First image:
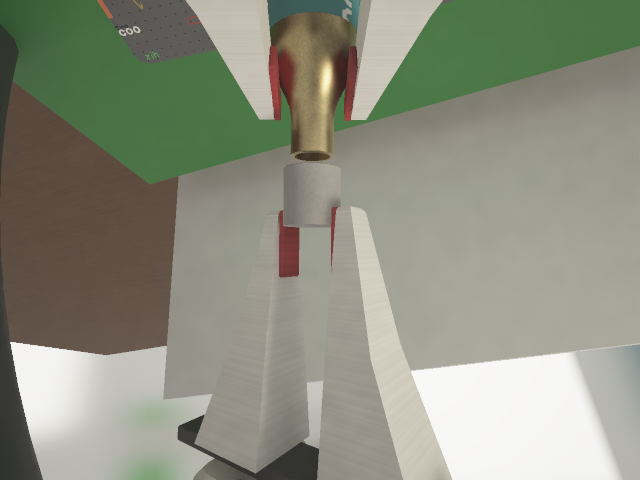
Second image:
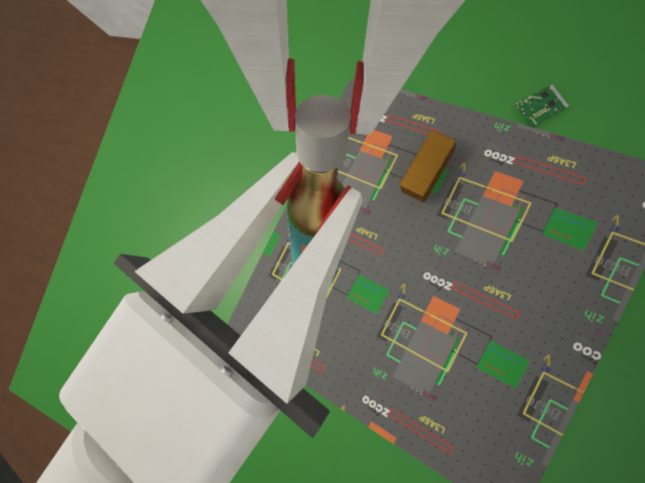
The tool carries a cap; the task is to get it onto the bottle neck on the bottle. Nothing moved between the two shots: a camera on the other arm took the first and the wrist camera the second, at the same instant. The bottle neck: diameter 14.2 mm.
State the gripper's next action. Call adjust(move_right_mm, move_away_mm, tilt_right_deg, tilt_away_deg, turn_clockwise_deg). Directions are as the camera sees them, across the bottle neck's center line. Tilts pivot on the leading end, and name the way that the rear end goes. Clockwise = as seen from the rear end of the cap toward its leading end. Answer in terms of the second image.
adjust(0.0, 0.0, 0, 0, 0)
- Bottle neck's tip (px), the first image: (312, 156)
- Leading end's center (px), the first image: (312, 168)
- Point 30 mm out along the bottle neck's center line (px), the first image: (311, 248)
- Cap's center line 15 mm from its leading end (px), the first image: (311, 214)
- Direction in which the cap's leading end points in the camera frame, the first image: [0.01, -1.00, 0.02]
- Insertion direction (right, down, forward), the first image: [0.01, -1.00, 0.02]
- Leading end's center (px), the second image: (321, 152)
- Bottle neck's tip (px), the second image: (320, 158)
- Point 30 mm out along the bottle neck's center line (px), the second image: (323, 98)
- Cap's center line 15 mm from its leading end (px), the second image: (322, 123)
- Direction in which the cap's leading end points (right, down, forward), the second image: [-0.01, 0.43, 0.90]
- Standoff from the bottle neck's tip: 3.8 mm
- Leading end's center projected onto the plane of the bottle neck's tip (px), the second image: (320, 158)
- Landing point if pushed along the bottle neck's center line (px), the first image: (312, 156)
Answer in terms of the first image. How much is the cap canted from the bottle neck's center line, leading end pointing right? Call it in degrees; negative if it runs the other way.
0
